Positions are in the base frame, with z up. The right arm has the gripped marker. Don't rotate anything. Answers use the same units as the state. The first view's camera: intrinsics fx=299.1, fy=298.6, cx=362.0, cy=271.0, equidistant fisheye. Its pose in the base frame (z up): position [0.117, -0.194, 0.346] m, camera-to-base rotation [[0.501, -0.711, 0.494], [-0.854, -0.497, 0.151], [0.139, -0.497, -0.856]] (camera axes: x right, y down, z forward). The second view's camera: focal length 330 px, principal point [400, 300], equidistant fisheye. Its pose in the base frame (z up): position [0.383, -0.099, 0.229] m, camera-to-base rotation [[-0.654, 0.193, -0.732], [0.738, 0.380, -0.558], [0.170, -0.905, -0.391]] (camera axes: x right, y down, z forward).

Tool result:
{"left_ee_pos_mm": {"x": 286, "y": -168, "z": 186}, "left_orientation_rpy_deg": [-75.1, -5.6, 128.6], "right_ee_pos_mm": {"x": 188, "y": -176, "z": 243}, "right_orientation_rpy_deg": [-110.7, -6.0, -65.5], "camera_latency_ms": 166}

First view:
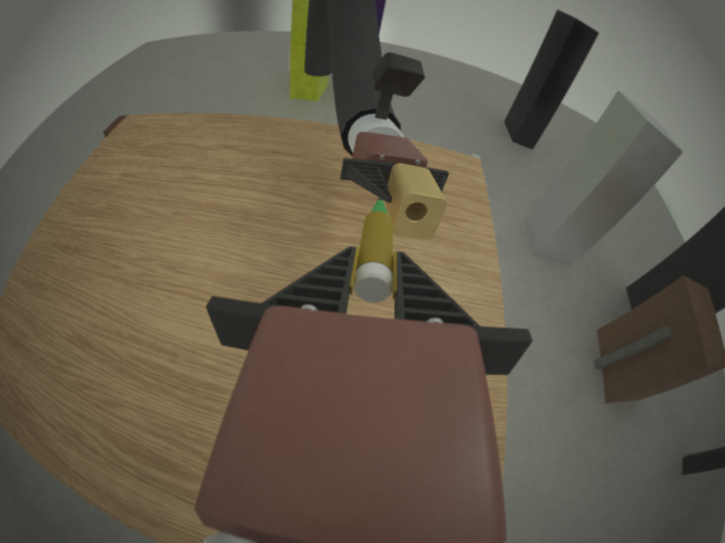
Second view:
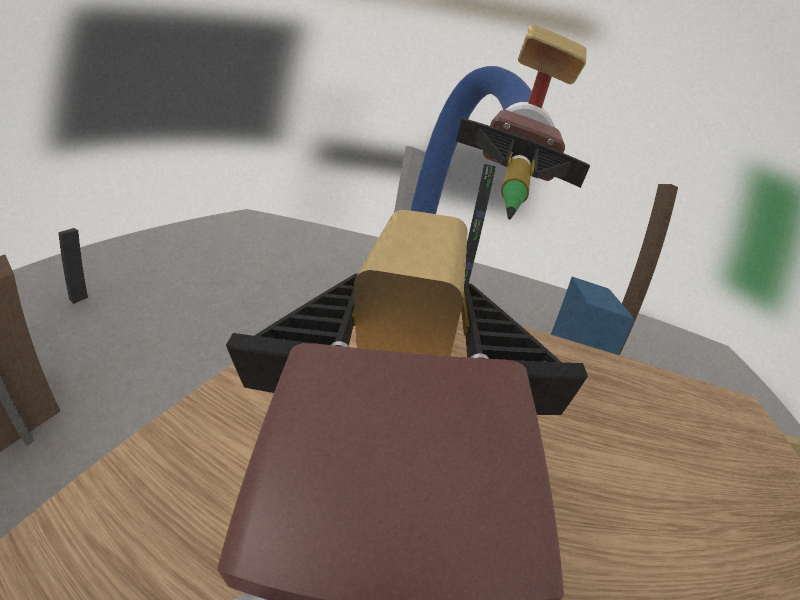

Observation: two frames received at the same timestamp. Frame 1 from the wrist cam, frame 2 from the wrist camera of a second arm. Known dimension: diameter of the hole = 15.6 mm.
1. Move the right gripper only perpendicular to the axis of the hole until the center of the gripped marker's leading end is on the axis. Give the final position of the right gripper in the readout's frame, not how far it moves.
{"x": 200, "y": -204, "z": 228}
